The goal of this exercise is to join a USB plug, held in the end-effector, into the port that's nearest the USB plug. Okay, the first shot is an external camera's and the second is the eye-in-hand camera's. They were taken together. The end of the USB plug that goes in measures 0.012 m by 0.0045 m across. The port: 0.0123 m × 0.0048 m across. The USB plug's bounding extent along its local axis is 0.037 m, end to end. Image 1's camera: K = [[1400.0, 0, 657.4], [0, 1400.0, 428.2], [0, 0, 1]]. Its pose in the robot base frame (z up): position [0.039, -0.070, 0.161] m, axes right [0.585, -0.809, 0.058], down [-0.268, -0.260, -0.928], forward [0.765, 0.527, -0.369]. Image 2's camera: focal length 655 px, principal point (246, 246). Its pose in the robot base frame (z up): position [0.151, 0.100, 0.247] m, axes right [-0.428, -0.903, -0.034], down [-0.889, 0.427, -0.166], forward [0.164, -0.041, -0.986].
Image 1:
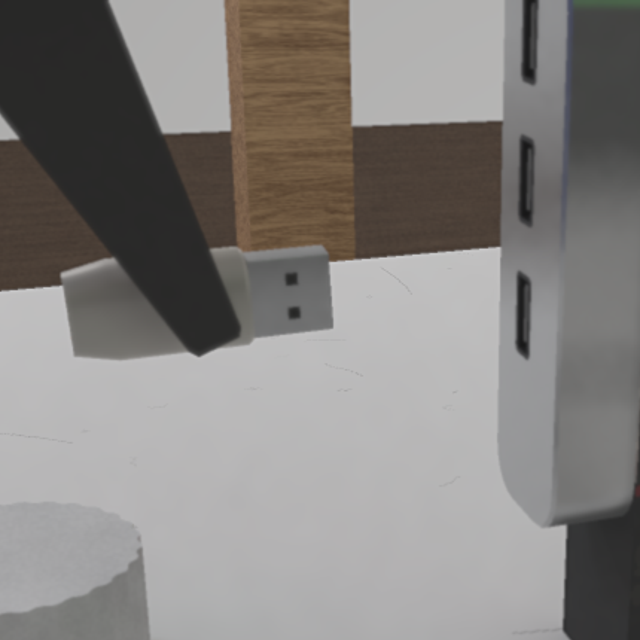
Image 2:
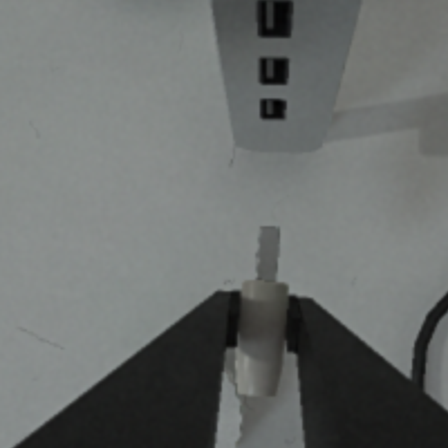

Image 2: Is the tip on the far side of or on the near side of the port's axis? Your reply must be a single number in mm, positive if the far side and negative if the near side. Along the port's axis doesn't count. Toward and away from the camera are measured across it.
-7.2
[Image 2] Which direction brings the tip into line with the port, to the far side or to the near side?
Far side
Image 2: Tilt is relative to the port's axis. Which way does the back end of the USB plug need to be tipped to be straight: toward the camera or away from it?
The back end needs to be tipped toward the camera.
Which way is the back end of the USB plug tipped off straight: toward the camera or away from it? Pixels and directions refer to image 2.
The back end is tipped away from the camera.
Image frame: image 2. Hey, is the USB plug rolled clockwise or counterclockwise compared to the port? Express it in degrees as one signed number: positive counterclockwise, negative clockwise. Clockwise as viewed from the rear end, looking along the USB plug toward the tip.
-3
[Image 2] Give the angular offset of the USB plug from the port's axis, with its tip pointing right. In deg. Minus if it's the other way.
2
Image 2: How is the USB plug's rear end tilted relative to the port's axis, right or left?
Left
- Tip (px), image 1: (328, 287)
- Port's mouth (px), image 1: (523, 315)
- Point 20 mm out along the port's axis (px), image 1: (403, 325)
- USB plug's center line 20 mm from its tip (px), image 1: (190, 302)
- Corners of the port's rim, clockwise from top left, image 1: (518, 274), (529, 282), (527, 355), (517, 346)
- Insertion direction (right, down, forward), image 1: [0.90, -0.11, 0.43]
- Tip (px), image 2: (269, 230)
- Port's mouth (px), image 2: (273, 109)
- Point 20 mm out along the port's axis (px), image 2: (269, 188)
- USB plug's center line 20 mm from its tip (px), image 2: (262, 318)
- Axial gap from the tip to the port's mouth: 31.6 mm
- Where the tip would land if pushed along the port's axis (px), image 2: (274, 98)
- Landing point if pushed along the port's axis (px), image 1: (525, 273)
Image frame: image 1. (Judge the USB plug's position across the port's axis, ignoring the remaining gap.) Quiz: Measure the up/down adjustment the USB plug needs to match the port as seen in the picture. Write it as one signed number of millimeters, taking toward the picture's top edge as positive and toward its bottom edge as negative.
-6.7 mm
